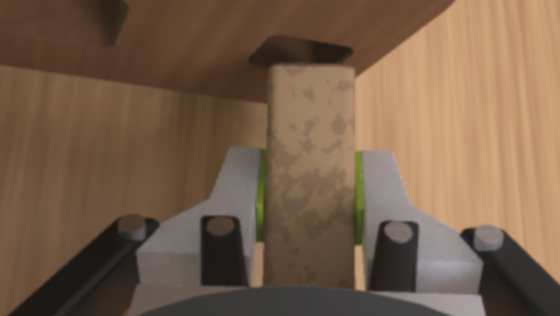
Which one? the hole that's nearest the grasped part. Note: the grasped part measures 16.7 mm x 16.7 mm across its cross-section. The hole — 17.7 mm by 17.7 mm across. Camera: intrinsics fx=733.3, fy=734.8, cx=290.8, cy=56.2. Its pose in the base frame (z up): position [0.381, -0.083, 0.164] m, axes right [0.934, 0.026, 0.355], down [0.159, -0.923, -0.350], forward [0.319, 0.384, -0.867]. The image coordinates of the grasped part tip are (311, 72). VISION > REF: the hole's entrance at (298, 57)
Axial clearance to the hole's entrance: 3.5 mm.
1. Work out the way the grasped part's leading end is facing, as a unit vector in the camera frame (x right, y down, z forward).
[0.02, -0.96, 0.26]
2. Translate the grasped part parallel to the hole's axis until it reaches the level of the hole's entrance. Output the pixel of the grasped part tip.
(311, 57)
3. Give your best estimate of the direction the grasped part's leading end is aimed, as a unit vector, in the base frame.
[-0.05, 0.99, 0.12]
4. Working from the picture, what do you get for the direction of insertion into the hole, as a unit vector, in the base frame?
[0.00, 1.00, 0.00]
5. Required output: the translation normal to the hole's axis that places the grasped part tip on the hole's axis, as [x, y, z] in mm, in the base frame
[-2.3, 0.0, -1.4]
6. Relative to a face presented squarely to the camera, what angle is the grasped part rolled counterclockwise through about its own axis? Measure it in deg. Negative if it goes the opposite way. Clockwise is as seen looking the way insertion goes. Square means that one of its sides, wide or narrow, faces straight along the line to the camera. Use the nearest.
0
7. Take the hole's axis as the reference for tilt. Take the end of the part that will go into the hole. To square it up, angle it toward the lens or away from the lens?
Away from the lens
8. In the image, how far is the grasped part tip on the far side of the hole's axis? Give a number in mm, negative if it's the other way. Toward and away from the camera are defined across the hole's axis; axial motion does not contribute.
-0.5
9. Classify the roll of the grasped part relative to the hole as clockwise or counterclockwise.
Counterclockwise
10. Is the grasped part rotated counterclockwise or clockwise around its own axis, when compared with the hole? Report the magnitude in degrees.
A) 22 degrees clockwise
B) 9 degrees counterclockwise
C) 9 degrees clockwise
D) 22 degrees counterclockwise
D
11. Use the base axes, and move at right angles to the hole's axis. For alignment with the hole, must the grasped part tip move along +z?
No
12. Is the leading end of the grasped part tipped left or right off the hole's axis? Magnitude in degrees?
0 degrees
